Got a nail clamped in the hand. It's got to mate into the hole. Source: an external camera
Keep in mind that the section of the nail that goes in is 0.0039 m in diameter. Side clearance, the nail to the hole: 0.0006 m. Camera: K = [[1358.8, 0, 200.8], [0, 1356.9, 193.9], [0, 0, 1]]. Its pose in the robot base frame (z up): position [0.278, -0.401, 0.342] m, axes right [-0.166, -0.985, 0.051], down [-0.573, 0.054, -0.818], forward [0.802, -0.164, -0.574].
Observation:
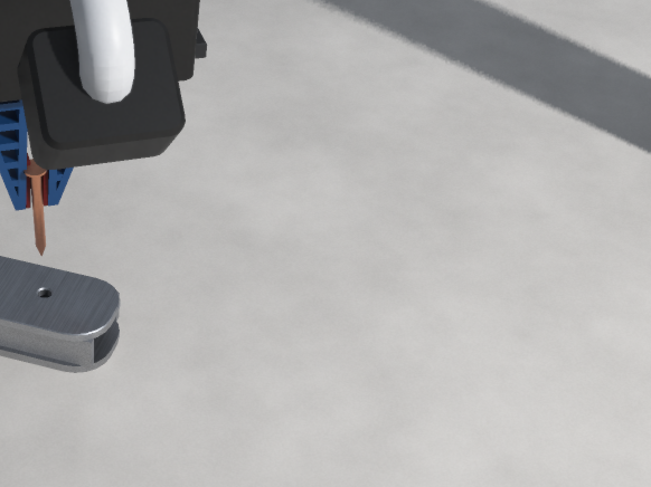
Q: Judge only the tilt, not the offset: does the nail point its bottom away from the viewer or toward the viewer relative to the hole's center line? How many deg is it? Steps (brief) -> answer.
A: Bottom at (41, 255)
30 mm back along its center line: (37, 197)
If it were straight, that would be at (40, 188)
The difference has a component of 7.9 px toward the viewer
At about 1.63 px/mm, that's 7.9 / 1.63 = 4.8 mm
Its rear end leans asin(4.8 / 30) = 9° that way, so its bottom points away from the viewer
Answer: Away, 9°

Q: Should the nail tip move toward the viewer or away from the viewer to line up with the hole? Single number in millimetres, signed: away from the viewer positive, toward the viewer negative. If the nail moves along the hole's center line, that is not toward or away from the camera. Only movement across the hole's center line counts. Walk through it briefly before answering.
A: Bottom at (41, 255), hole at (44, 292)
Gap along the axis ≈ 17.1 mm
Pushed straight in, it lands at (42, 291)
Its miss has a component of 1.0 px away from the viewer
Scale that way ≈ 1.7 px/mm
Offset = 1.0 / 1.7 = 0.6 mm
Answer: -0.6

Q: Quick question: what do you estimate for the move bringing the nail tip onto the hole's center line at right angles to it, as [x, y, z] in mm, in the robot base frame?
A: [-0.6, -0.8, 0.0]

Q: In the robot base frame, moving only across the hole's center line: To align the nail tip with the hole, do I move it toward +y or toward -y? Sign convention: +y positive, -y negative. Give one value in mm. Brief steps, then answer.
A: Move to the right ≈ 0.8 mm, along [-0.06, -1.00, 0.00]
Move away from the viewer ≈ -0.6 mm, along [1.00, -0.06, 0.00]
y: 0.8 × -1.0 + -0.6 × -0.06 = -0.8 mm
Answer: -0.8

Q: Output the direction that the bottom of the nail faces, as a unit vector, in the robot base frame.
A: [0.16, -0.05, -0.99]

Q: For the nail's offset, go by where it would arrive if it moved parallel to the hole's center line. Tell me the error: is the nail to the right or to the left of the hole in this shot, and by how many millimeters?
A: To the left, 0.8 millimeters

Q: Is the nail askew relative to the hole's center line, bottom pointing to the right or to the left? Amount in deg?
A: Right, 2°

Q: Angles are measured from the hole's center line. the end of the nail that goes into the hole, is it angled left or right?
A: right

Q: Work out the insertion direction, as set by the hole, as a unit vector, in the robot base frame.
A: [0.00, 0.00, -1.00]

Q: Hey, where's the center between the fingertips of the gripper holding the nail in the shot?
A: (35, 202)

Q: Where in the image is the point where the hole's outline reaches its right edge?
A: (51, 292)

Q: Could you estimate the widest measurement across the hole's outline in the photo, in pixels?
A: 14 px

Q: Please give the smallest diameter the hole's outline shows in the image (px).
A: 9 px

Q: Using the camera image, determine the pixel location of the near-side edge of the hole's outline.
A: (44, 296)

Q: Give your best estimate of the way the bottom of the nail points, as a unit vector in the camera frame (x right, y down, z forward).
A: [-0.03, 0.71, 0.70]
